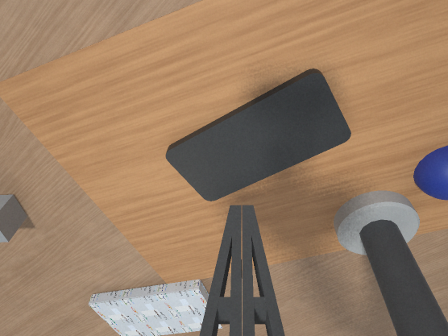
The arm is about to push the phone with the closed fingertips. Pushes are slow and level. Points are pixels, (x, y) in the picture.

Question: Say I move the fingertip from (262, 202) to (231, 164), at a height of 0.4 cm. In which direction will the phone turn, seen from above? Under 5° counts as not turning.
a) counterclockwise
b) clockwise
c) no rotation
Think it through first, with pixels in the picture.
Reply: In the picture, it goes mostly up.
The center of mass is at (255, 143).
The push's line passes left of the center of mass.
Pushing up, left of the center of mass, turns it clockwise.
Answer: b
